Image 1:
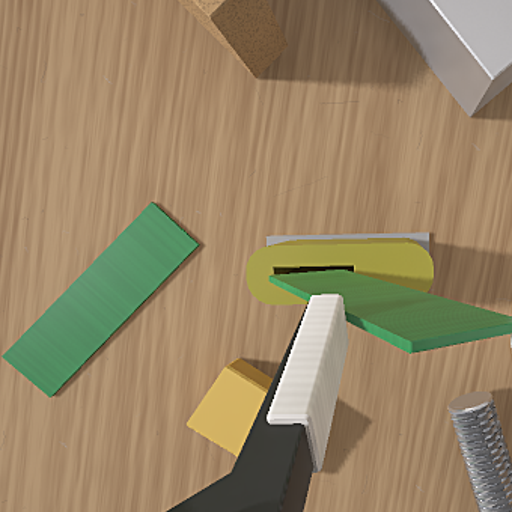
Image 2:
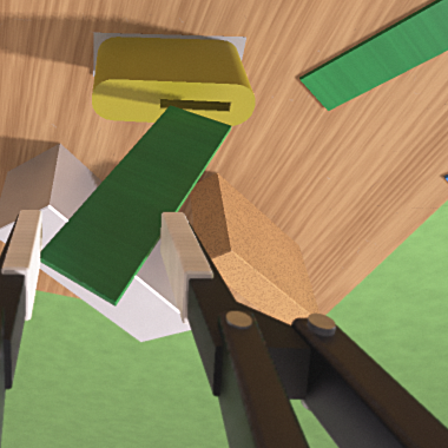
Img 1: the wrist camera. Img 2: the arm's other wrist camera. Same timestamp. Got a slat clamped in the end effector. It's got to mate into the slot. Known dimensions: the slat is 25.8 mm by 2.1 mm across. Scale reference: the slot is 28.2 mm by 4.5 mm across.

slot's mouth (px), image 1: x=314, y=272
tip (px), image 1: x=307, y=275
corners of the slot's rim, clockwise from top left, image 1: x=273, y=267, x=353, y=265, x=354, y=278, x=274, y=280
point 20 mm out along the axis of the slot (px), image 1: x=304, y=280
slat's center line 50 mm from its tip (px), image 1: x=371, y=298
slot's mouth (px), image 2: x=194, y=105
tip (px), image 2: x=199, y=117
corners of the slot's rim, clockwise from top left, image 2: x=160, y=99, x=230, y=102, x=228, y=111, x=159, y=108
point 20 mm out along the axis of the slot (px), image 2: x=200, y=135
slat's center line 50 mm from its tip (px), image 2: x=143, y=190
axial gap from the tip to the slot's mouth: 0.0077 m
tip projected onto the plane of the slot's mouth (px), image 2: x=197, y=106
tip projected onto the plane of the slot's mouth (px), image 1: x=310, y=272
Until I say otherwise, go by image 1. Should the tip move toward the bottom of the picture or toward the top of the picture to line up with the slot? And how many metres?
down, 0.0002 m
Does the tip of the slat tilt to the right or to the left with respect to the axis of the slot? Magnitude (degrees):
left, 28°
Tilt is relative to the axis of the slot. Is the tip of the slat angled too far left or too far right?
Too far left
